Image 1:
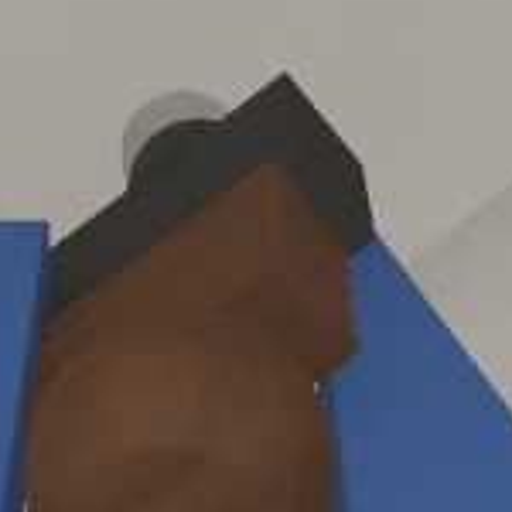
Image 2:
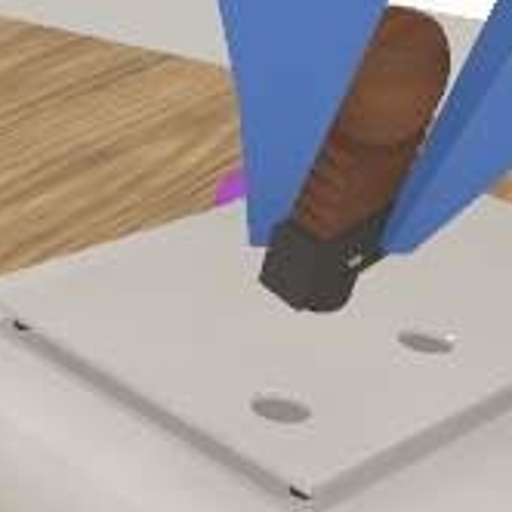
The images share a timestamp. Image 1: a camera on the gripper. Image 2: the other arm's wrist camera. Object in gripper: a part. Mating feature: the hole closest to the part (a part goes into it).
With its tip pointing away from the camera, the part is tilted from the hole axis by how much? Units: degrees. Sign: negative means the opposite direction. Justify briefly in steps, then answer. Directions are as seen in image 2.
If it were straight, the part would be seen about 66° from end-on
It's seen about 48° from end-on
Its tail end leans 66 - 48 = 18° toward the camera, so its tip points away from the camera
Answer: 18
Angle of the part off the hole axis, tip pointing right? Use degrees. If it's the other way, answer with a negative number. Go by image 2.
-4
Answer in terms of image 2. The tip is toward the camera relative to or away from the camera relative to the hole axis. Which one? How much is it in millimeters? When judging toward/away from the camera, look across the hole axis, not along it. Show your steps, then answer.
Tip at [317, 291], hole at [281, 406]
Gap along the axis ≈ 26.6 mm
Pushed straight in, it lands at [291, 410]
Its miss has a component of 1.9 px toward the camera
Scale that way ≈ 2.44 px/mm
Offset = 1.9 / 2.44 = 0.8 mm
Answer: 0.8 mm toward
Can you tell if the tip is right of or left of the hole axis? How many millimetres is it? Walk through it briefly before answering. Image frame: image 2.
Tip at [317, 291], hole at [281, 406]
Gap along the axis ≈ 26.6 mm
Pushed straight in, it lands at [291, 410]
Its miss has a component of 11.3 px right
Scale that way ≈ 4.99 px/mm
Offset = 11.3 / 4.99 = 2.3 mm
Answer: 2.3 mm right
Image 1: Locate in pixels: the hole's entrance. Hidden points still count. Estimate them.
[183, 154]
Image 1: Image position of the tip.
[200, 183]
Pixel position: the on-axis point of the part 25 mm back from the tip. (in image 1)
[191, 310]
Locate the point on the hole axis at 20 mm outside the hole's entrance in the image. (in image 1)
[179, 163]
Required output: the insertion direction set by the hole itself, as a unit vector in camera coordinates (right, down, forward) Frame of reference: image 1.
[0.01, -0.03, 1.00]
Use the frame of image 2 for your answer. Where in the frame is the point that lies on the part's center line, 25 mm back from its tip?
[351, 186]
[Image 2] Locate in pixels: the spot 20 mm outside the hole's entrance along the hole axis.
[299, 319]
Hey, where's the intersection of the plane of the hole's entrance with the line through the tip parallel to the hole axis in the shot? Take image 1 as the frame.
[203, 168]
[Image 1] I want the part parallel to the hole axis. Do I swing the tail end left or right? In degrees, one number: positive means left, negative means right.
-1
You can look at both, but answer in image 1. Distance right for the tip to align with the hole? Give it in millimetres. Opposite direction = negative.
-1.9
